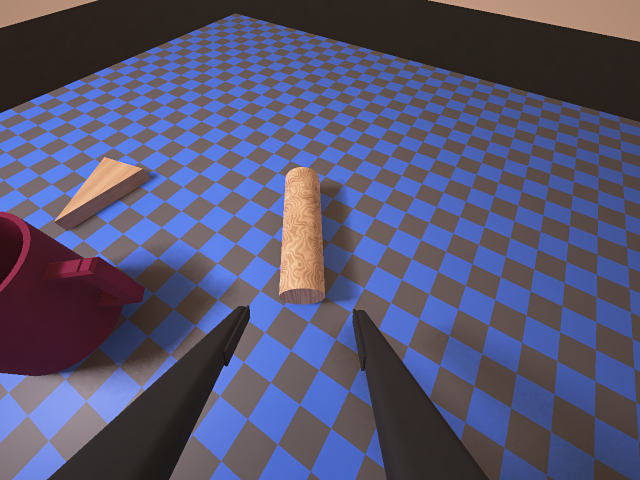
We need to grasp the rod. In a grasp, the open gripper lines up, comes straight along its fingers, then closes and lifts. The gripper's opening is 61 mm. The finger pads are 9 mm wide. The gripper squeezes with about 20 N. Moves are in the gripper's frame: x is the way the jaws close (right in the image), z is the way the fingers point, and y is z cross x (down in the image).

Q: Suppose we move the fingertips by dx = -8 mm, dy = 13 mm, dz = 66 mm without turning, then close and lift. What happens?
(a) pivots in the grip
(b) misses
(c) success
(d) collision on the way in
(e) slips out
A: c

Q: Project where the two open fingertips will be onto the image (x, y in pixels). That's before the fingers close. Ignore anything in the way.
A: [263, 280] and [334, 283]

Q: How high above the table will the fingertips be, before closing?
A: 10 mm

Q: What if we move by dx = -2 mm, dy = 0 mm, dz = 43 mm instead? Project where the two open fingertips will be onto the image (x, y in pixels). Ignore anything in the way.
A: [263, 279] and [343, 281]

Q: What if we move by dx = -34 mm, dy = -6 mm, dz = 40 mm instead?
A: [218, 272] and [301, 275]

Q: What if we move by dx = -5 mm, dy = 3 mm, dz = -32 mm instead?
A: [221, 355] and [349, 360]

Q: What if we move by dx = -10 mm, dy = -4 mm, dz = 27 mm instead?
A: [245, 283] and [333, 286]
